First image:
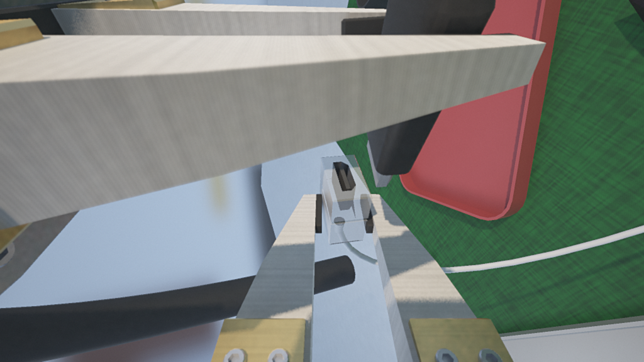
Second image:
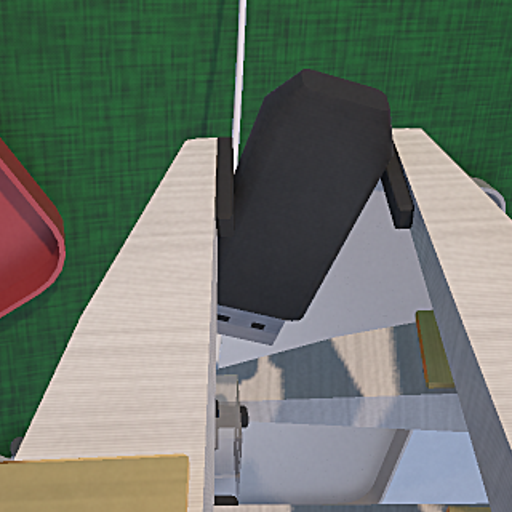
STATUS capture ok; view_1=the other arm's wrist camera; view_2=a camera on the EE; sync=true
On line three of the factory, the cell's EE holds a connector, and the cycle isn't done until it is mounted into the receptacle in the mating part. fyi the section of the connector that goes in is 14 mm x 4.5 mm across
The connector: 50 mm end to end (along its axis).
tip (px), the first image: (379, 165)
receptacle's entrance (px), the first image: (344, 175)
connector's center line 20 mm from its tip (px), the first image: (396, 111)
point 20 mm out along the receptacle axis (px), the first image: (350, 121)
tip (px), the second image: (232, 327)
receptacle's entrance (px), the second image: (175, 405)
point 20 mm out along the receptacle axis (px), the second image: (174, 322)
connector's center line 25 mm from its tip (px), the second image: (281, 223)
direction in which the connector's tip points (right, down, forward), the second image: [-0.31, 0.80, 0.52]
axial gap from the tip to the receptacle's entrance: 11 mm
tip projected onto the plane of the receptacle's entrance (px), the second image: (230, 371)
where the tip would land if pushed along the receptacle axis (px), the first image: (372, 194)
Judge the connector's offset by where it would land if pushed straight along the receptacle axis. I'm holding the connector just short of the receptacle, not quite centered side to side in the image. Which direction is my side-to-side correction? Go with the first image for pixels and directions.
Leftward.
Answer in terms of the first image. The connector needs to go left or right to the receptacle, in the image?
Left
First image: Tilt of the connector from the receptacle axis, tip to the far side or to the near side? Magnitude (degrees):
15.7° to the far side
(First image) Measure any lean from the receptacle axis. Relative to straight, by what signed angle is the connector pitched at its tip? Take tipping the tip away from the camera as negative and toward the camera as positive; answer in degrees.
-15.7°
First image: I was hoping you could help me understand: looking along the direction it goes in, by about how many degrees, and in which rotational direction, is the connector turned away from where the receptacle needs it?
4.4° clockwise
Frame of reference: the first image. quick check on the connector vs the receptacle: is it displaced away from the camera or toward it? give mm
toward the camera, 7 mm
